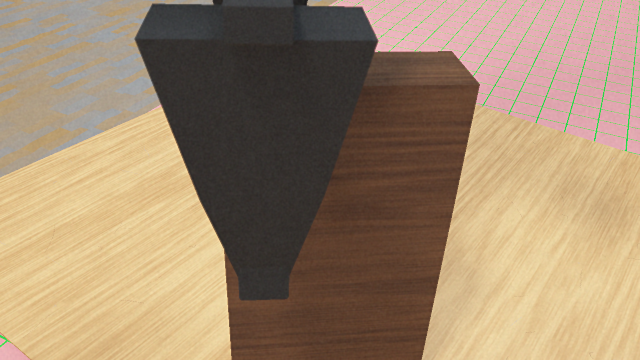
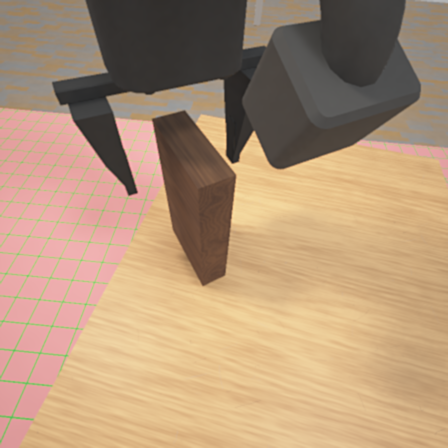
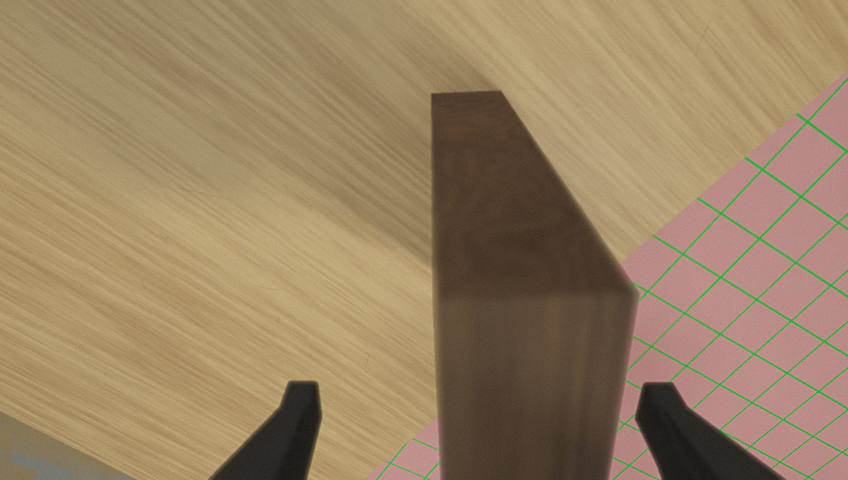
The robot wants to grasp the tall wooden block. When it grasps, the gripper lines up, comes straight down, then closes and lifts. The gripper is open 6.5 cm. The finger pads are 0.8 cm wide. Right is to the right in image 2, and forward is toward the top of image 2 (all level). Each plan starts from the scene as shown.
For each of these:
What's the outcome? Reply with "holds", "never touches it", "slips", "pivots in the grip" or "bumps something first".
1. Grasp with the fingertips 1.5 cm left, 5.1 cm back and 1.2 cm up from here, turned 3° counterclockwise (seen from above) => bumps something first
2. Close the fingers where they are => holds
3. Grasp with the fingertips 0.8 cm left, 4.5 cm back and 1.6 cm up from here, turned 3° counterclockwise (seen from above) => bumps something first
